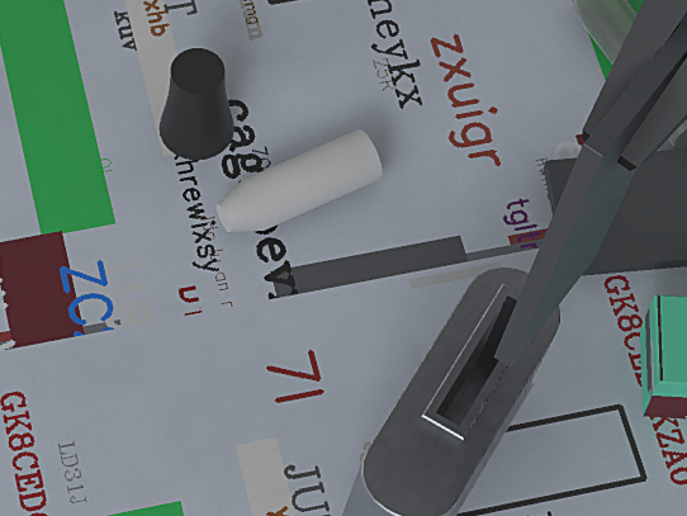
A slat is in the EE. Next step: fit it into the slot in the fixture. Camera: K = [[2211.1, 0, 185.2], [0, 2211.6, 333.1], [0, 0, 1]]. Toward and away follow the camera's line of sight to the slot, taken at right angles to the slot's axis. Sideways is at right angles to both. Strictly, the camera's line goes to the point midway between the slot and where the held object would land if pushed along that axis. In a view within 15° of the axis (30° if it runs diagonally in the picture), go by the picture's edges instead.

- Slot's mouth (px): [483, 359]
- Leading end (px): [544, 307]
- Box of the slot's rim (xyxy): [435, 295, 530, 426]
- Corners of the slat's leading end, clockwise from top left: [578, 248], [594, 259], [509, 368], [493, 357]
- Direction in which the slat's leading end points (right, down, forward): [-0.05, 0.43, 0.90]
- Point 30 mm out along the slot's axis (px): [507, 306]
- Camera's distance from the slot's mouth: 54.2 cm
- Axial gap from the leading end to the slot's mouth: 39 mm
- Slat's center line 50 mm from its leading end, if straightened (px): [595, 203]
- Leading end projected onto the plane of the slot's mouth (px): [510, 376]
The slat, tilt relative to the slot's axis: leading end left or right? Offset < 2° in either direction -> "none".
none
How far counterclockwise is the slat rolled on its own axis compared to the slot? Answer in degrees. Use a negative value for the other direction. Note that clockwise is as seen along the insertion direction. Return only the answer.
-6
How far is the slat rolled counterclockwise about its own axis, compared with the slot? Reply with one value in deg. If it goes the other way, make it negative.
-6
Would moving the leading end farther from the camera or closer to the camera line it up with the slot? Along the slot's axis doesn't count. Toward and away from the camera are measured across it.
Farther
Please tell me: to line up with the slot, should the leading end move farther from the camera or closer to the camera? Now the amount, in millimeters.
Farther, 1 mm
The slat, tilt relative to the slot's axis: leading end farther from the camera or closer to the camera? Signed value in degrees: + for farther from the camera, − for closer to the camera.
-1
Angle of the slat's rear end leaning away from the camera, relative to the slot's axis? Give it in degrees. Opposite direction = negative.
1
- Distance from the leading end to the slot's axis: 8 mm
